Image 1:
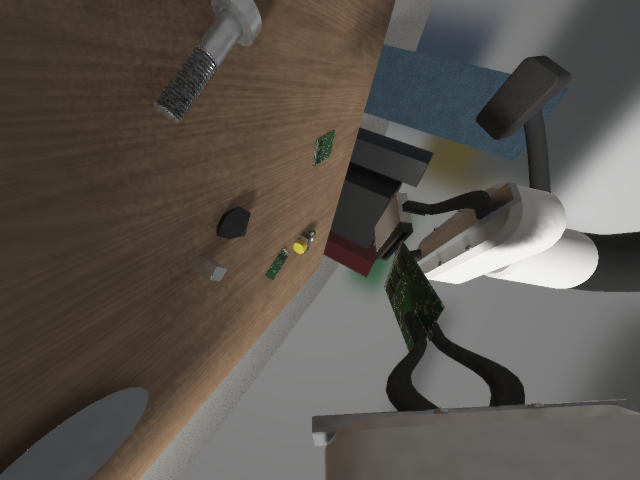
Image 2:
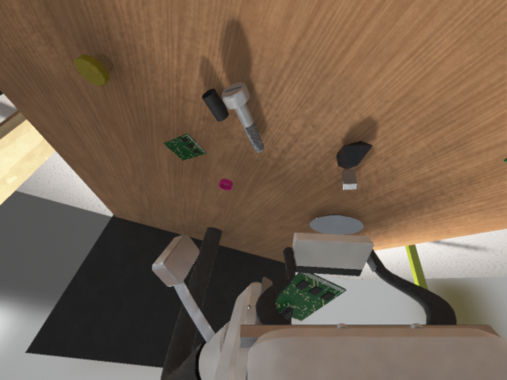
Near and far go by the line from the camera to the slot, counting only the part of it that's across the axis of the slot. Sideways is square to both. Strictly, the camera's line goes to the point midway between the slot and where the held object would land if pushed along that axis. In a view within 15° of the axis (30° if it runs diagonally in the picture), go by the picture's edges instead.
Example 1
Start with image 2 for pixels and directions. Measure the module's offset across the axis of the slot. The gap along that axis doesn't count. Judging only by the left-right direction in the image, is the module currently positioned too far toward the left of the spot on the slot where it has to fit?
No
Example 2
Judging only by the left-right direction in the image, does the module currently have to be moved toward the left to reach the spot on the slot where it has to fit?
Yes
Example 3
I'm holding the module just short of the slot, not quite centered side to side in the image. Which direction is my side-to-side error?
Rightward.
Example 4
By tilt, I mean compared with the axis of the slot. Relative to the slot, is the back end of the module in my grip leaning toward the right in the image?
No
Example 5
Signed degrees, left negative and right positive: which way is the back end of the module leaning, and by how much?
-26°
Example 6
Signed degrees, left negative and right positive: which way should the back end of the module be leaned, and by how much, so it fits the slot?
+26°
